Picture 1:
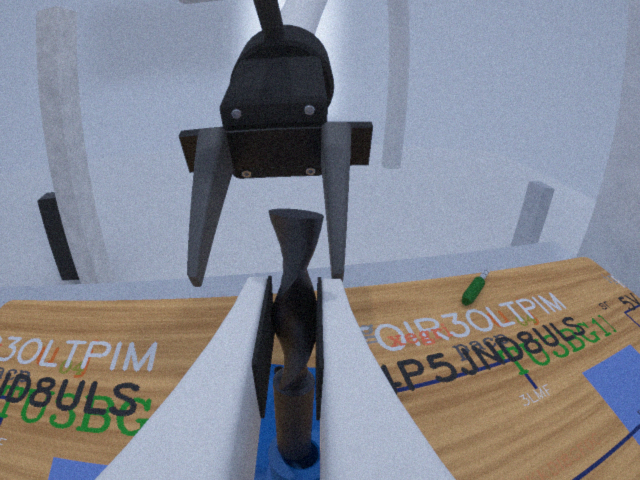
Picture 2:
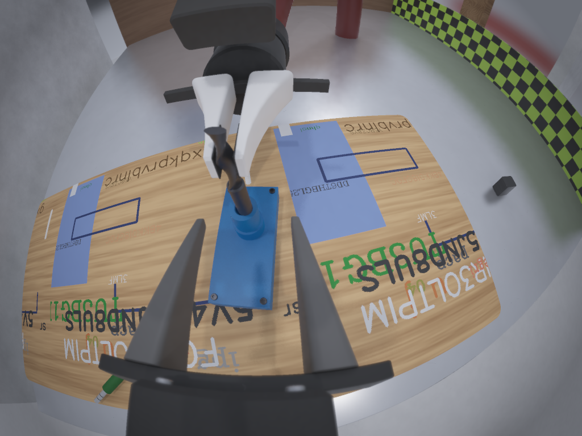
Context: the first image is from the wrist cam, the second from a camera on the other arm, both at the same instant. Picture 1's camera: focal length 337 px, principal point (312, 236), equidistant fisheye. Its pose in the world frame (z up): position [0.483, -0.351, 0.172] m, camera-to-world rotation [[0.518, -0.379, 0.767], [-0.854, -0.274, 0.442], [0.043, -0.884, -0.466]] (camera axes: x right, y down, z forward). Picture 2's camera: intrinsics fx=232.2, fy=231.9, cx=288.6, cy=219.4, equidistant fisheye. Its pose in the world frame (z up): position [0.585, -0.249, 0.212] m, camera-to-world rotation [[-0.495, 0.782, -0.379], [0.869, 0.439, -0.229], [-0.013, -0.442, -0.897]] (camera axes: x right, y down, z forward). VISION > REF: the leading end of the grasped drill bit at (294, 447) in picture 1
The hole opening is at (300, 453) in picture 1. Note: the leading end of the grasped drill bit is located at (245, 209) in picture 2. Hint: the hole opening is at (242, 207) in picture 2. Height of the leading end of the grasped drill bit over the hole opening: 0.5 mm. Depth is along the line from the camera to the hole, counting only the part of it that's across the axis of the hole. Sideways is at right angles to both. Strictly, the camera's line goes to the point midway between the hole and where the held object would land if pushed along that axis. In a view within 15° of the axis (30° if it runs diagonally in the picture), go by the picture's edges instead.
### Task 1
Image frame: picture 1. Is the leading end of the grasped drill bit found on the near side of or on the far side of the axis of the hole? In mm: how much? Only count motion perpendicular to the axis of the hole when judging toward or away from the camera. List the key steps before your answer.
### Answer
Picture 1: bottom at (294, 447), hole at (300, 453)
Picture 2: bottom at (245, 209), hole at (242, 207)
Let g be the gap along the axis, d the offset away from picture 1's camera, and s the offset to the right in picture 1
s ≈ -2.4 mm
In picture 1 it looks 1.8 mm out along the axis: 0.43 g + 0.9 d + 0.02 s = 1.8
In picture 2 it looks -2.0 mm out along the axis: 0.52 g - 0.79 d + 0.31 s = -2.0
Solving: g = 0.4 mm, d = 1.9 mm
Answer: 1.9 mm to the far side

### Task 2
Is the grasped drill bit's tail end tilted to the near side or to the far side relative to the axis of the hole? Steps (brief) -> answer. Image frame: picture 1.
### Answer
If it were straight, the grasped drill bit would be seen about 26° from end-on
It's seen about 30° from end-on
Its tail end leans 30 - 26 = 4° to the far side, so its bottom points to the near side
Answer: far side

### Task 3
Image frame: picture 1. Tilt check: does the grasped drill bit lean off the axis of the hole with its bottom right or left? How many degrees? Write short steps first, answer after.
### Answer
Bottom at (294, 447)
50 mm back along its center line: (293, 347)
If it were straight, that would be at (294, 357)
The difference has a component of 1.4 px left
At about 4.07 px/mm, that's 1.4 / 4.07 = 0.3 mm
Its tail end leans asin(0.3 / 50) = 0° that way
Answer: 0°
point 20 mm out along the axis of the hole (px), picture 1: (302, 426)
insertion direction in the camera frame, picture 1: [-0.04, 0.88, 0.47]
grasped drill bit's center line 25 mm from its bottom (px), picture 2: (239, 193)
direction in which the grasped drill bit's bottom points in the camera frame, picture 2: [0.00, 0.38, 0.93]
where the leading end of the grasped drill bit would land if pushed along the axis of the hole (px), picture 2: (245, 209)
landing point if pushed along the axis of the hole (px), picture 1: (294, 448)

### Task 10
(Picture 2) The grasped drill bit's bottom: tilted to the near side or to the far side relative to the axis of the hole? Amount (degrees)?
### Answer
4° to the far side

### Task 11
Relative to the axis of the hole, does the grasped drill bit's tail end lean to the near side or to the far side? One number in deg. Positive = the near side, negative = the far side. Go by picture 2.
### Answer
4
